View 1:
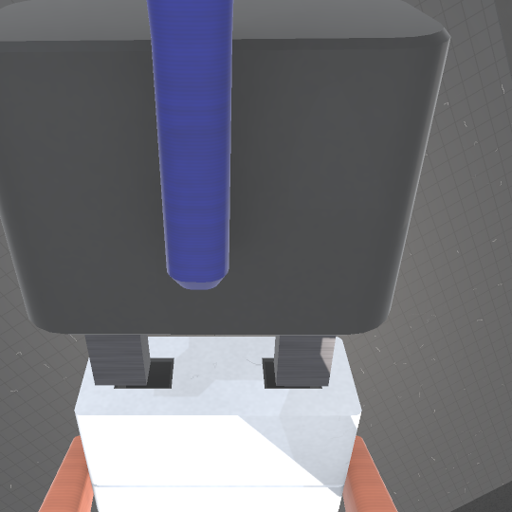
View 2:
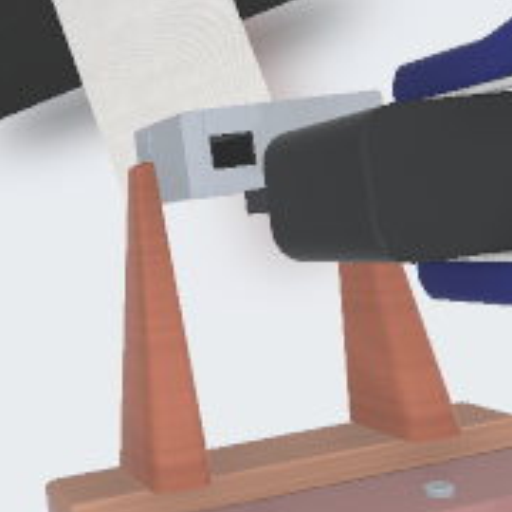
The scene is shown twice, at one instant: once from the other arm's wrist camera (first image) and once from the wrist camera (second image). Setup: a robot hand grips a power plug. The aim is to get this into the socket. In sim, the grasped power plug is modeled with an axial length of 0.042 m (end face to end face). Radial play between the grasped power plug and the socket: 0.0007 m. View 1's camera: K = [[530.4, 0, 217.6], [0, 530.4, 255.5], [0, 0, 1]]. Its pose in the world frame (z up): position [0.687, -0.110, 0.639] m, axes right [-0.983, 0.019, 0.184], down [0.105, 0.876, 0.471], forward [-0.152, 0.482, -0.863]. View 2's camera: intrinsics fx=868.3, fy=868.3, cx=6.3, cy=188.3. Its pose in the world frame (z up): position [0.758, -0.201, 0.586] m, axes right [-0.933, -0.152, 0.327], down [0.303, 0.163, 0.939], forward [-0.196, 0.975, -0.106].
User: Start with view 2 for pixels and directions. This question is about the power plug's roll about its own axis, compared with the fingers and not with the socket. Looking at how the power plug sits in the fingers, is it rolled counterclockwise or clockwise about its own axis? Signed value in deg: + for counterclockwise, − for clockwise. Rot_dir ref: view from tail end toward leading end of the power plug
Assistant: 0

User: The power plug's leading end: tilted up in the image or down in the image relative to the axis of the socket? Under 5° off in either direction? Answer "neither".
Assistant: neither

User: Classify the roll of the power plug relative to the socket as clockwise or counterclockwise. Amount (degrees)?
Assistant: Clockwise, 1°

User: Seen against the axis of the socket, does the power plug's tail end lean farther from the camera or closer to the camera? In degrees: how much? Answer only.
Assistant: Closer, 1°

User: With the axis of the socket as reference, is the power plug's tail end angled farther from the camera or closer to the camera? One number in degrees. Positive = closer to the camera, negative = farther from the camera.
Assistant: 1
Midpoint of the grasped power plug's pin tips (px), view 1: (211, 376)
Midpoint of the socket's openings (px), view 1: (218, 372)
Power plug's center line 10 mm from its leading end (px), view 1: (210, 315)
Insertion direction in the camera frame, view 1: [0.00, 0.82, 0.57]
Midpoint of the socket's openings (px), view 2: (288, 143)
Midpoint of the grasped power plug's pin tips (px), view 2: (322, 193)
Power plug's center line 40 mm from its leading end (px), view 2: (492, 172)
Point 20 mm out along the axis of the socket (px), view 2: (352, 128)
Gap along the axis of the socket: 9.8 mm
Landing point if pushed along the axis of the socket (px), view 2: (292, 197)
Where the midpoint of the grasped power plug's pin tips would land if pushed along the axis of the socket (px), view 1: (212, 426)
